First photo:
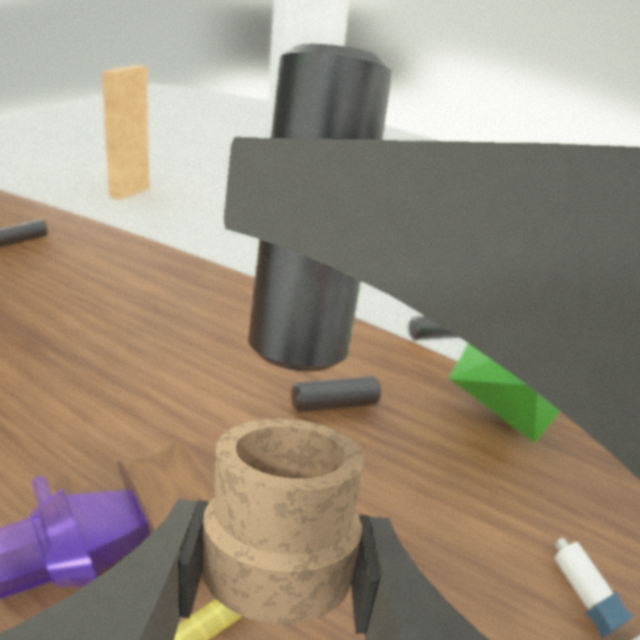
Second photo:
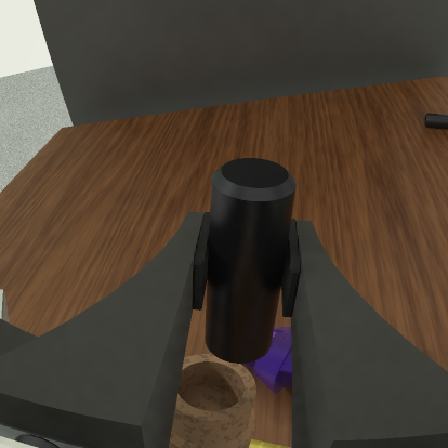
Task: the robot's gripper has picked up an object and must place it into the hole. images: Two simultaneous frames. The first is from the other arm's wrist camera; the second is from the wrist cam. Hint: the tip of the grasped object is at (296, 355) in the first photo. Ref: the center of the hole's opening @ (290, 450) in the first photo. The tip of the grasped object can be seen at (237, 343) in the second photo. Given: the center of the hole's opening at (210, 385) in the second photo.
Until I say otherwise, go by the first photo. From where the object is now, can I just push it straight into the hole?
No. Swing the object's rear end 3° left and 4° away from the camera, pivoting on its leading end. Move the object 5.3 mm toward the camera. Then slide it straight in.
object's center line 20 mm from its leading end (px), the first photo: (316, 213)
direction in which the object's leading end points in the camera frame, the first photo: [-0.10, 0.89, 0.45]
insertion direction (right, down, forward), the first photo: [-0.06, 0.92, 0.38]
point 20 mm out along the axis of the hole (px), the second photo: (218, 322)
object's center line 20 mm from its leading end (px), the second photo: (245, 272)
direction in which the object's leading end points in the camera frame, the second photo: [-0.05, 0.94, 0.35]
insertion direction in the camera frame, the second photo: [-0.10, 0.96, 0.28]
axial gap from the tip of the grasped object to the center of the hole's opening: 12.3 mm
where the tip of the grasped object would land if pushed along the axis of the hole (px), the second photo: (231, 379)
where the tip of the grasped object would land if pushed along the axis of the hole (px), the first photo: (289, 433)
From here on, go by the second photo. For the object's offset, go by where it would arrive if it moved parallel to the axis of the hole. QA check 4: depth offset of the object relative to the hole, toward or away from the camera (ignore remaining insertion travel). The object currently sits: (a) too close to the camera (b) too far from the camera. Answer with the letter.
b
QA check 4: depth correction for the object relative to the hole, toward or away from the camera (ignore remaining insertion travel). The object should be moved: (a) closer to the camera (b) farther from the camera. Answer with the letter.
a
